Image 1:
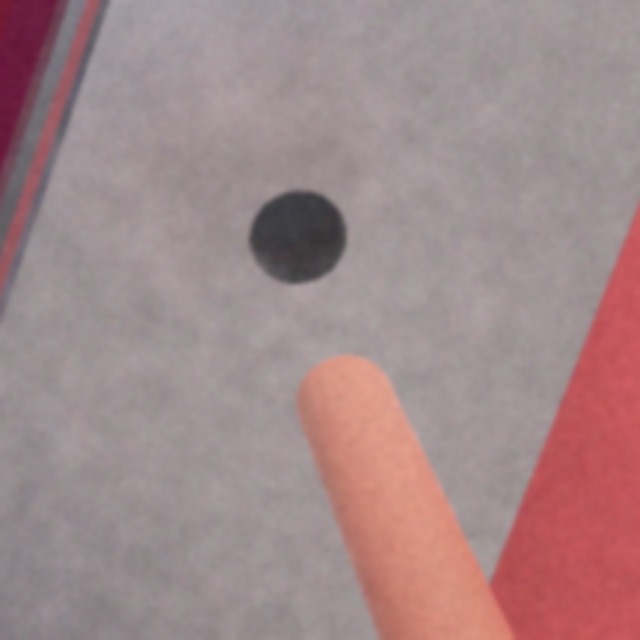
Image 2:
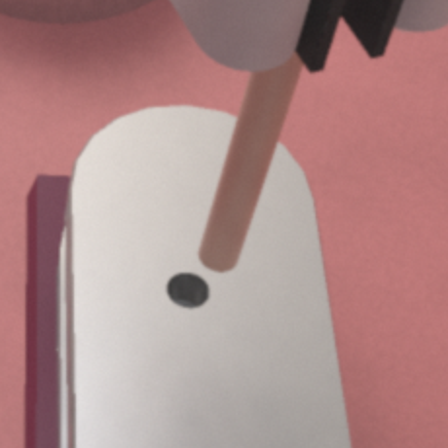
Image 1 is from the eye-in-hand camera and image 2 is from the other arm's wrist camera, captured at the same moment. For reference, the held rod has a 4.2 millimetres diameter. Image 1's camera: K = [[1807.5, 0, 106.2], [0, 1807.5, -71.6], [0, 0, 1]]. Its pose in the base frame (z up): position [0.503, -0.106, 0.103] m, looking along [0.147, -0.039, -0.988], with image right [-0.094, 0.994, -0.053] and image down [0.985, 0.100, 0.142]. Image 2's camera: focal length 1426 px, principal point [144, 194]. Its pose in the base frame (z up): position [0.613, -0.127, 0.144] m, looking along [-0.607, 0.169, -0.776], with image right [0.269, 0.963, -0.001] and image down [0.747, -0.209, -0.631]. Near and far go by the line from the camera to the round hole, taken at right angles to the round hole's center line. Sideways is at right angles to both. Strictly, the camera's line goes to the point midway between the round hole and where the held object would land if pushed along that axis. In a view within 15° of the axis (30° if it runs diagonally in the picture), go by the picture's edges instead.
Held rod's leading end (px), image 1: [343, 398]
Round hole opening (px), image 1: [298, 237]
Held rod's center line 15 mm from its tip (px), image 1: [428, 600]
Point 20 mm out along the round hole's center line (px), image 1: [390, 426]
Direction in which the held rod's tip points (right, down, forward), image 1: [-0.07, -0.21, 0.98]
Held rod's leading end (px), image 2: [218, 256]
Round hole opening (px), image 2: [188, 290]
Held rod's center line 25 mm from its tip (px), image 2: [269, 90]
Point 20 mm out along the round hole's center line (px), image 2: [219, 170]
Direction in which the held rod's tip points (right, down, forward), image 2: [-0.14, 0.61, 0.78]
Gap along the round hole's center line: 1.0 cm
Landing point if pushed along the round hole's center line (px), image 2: [201, 315]
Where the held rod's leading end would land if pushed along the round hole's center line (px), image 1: [301, 304]
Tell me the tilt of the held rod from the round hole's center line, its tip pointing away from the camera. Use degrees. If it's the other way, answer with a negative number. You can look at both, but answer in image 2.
+1
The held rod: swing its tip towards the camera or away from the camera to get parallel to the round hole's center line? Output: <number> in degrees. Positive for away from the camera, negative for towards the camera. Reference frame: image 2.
-1
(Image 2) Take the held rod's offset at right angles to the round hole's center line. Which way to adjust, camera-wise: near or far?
Far.
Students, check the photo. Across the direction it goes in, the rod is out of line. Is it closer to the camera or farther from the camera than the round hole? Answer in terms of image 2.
Closer
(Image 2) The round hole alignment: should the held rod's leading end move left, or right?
Left
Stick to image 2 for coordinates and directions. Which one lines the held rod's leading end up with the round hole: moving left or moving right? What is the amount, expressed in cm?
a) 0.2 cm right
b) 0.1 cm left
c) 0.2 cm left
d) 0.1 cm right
c
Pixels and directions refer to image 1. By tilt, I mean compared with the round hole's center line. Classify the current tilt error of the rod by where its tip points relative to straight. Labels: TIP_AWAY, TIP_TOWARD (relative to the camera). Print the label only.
TIP_TOWARD
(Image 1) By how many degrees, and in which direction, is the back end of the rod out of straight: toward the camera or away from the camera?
2°, away from the camera
